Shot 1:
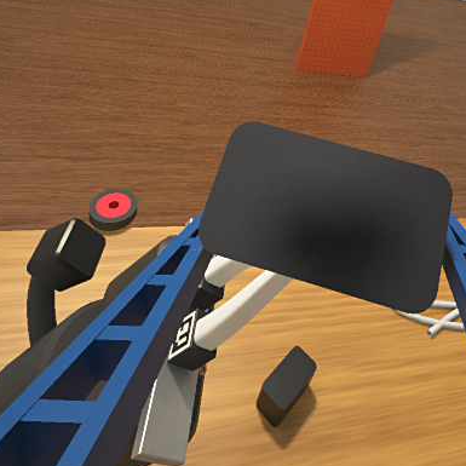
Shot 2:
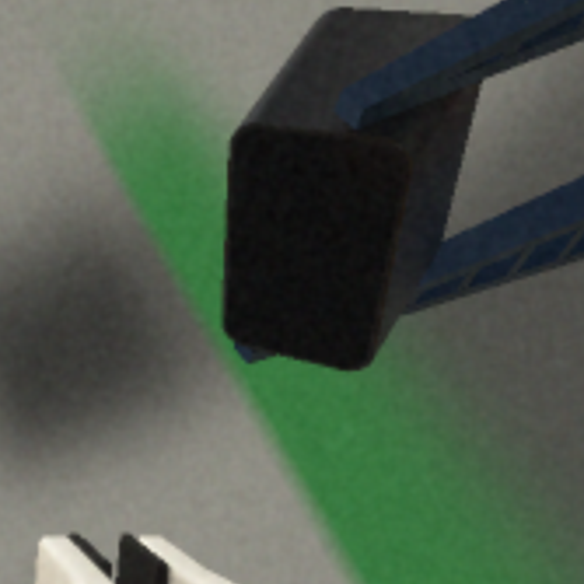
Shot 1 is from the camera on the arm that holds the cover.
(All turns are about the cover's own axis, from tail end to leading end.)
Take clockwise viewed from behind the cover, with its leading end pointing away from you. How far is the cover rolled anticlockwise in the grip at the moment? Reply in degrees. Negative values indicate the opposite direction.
-14

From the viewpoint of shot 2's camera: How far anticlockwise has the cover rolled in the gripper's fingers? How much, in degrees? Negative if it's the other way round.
14

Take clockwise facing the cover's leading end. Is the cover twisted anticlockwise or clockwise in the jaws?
anticlockwise

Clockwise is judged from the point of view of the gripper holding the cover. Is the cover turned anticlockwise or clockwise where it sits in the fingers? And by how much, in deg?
14 degrees clockwise
